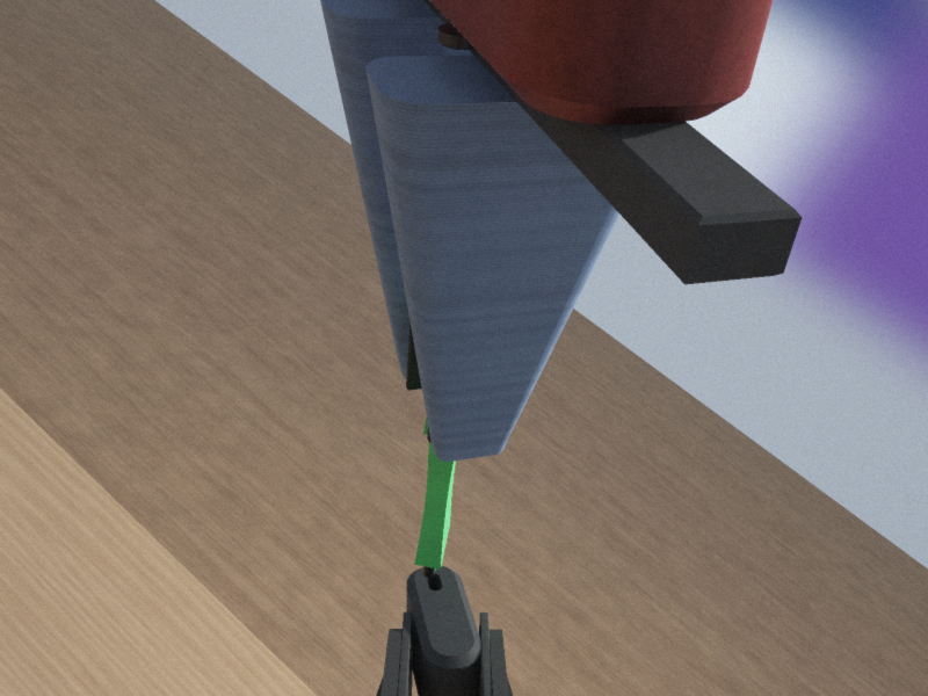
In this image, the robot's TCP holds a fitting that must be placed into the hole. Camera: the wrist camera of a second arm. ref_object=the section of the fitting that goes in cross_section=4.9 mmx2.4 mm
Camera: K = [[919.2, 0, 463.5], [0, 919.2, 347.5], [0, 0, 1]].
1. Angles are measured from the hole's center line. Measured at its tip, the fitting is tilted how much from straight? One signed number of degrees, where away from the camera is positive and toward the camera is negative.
+9°
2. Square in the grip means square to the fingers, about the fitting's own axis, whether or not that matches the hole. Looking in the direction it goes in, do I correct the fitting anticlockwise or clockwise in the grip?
anticlockwise
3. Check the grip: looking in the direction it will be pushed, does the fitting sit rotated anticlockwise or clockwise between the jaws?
It sits rotated clockwise between the jaws.
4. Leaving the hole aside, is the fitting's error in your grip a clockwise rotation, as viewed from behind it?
Yes
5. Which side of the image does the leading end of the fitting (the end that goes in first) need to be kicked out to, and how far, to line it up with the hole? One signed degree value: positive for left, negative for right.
-4°
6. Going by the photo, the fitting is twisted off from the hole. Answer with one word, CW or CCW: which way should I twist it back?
CCW
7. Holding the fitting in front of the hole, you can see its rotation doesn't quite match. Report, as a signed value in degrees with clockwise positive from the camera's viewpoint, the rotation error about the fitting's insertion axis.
+19 degrees
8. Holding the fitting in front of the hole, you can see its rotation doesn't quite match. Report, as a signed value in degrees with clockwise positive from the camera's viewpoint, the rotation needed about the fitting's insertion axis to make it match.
-19 degrees
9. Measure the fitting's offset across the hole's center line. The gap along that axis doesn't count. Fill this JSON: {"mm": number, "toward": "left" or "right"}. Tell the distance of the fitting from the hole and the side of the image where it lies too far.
{"mm": 1.1, "toward": "left"}
